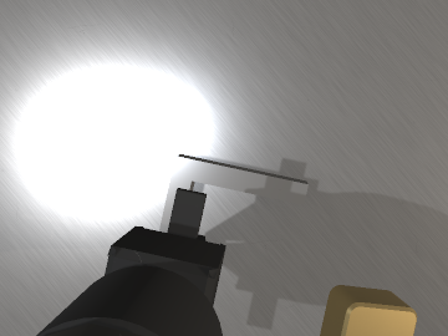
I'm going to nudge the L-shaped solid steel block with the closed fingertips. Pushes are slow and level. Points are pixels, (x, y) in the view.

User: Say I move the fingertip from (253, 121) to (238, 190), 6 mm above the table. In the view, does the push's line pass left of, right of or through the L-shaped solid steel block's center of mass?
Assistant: Right of it

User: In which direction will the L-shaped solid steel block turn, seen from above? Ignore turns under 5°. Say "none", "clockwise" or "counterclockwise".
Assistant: clockwise
